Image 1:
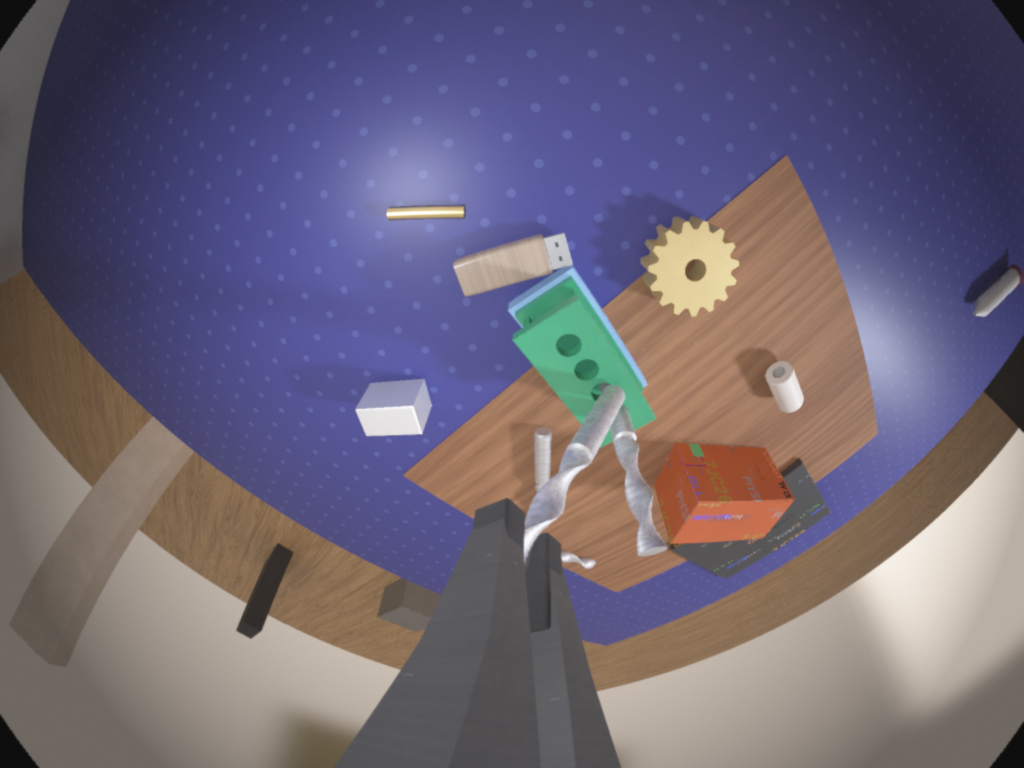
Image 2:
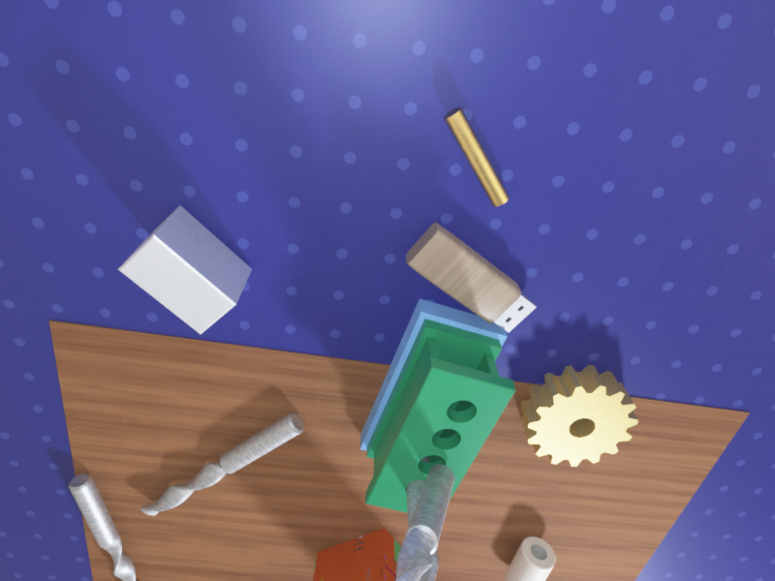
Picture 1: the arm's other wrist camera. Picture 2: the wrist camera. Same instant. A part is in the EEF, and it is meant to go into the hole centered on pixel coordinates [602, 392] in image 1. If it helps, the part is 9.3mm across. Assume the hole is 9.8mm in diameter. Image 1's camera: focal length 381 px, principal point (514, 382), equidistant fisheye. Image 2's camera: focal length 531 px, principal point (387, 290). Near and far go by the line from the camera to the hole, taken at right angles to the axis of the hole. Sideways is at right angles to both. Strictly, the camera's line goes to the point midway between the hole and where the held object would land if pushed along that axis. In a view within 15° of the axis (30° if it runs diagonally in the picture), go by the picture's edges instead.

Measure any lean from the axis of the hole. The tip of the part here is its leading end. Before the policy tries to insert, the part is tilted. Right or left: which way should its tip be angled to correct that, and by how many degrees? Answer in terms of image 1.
Left, 25 degrees
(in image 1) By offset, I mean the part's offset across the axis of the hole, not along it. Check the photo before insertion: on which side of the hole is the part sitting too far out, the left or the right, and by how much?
The right, 5 mm
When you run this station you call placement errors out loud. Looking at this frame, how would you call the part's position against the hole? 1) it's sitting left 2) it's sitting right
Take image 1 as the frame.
2
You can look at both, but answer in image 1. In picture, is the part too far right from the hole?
Yes
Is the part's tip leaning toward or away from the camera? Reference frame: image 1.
It's leaning away from the camera.
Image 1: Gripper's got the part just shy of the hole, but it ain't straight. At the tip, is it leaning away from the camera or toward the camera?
Away
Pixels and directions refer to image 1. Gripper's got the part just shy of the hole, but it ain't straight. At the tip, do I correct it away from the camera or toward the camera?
Toward
